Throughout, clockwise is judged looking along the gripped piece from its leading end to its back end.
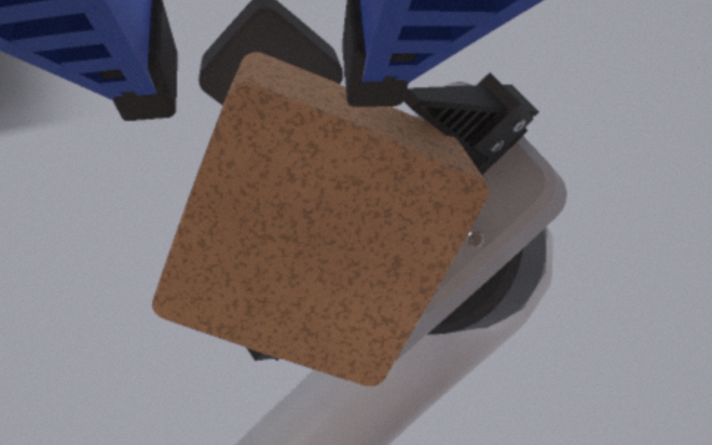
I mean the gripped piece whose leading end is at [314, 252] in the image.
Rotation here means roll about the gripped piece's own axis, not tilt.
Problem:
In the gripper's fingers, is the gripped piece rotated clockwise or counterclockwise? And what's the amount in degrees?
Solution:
Counterclockwise, 19 deg
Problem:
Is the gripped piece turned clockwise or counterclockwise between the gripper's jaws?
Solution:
Counterclockwise
